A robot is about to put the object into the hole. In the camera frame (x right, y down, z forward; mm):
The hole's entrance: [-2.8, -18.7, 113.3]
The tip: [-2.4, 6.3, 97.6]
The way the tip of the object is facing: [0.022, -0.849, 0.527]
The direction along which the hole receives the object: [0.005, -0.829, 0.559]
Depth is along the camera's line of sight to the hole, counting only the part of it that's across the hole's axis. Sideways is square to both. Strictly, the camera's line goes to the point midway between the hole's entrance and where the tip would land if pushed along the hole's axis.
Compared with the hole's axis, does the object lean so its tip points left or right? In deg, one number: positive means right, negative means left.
0.9
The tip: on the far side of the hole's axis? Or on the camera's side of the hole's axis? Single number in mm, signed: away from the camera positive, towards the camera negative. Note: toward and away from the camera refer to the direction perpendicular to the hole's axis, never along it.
1
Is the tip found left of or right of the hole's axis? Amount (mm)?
right, 1 mm
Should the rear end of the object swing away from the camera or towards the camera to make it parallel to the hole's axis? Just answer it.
towards
